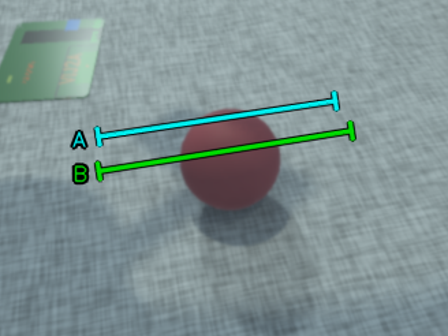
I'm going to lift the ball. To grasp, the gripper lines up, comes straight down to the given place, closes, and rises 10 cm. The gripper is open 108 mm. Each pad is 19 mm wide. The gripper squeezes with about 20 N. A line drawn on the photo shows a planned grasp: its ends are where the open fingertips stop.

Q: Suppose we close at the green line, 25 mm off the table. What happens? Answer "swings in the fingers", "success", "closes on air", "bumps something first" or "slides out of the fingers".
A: success
